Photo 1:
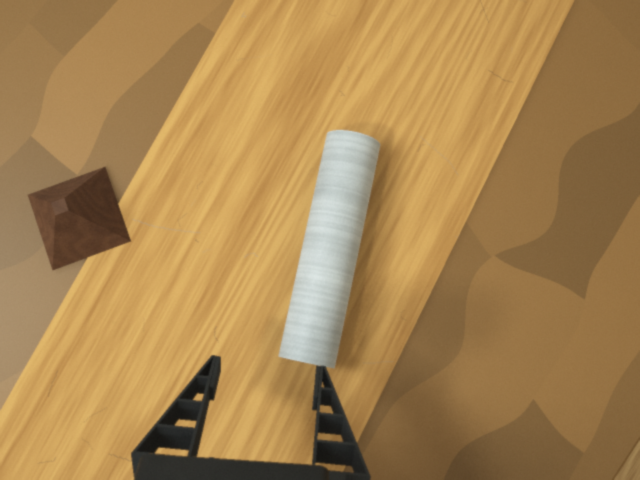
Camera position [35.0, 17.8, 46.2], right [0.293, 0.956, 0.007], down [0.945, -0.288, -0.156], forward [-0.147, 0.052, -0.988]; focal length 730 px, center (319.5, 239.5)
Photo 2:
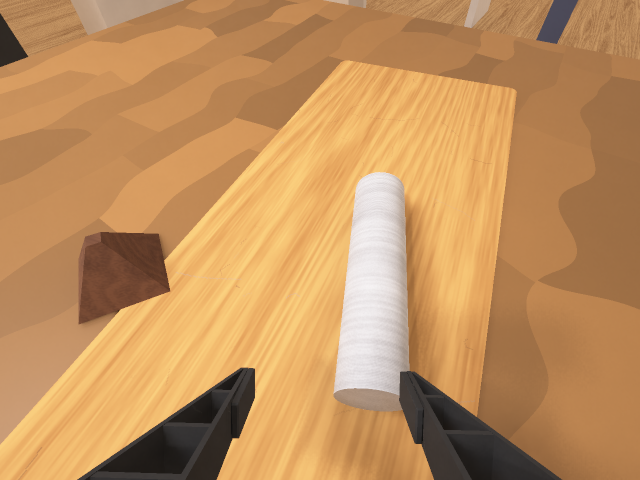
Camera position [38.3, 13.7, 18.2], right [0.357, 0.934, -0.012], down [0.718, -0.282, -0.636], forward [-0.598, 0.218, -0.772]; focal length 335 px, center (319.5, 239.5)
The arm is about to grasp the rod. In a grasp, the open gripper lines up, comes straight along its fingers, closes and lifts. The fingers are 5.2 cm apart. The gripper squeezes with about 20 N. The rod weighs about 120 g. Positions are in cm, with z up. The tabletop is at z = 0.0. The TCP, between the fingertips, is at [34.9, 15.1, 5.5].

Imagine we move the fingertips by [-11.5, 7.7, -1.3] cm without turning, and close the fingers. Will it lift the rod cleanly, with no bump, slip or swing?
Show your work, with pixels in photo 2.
Open fingertips: [331, 171] and [412, 172]
Their height above the table: 4.2 cm
Way in: clear.
Between the pads: nothing. They close 0.6 cm short of it.
Answer: No

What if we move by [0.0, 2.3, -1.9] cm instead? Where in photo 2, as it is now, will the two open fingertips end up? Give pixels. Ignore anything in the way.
[316, 376] and [440, 379]

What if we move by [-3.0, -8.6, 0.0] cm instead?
[2, 391] and [144, 394]

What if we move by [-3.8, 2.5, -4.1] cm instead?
[295, 321] and [391, 323]

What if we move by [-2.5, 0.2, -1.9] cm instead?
[253, 339] and [368, 342]

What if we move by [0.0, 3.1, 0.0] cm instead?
[334, 352] and [471, 355]

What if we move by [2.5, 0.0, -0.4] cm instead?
[275, 460] and [435, 464]

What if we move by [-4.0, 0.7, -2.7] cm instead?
[257, 317] and [361, 319]

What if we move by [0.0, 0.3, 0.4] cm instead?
[260, 376] and [407, 379]
